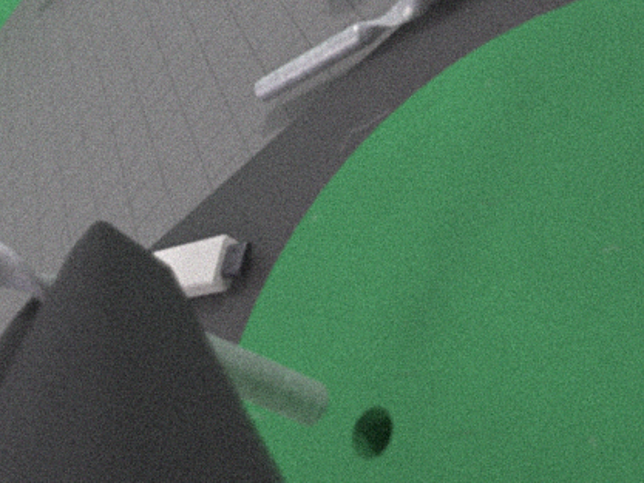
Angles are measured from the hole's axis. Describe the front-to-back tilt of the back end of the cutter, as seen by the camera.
Leaning away from the camera

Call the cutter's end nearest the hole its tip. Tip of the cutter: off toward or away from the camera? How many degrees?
Toward, 4°

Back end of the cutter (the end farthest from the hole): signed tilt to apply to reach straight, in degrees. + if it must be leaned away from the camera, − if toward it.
-4°

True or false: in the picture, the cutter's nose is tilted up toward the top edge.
True

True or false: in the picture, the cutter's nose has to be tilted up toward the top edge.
False

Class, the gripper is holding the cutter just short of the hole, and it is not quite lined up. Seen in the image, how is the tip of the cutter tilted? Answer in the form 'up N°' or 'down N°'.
up 3°
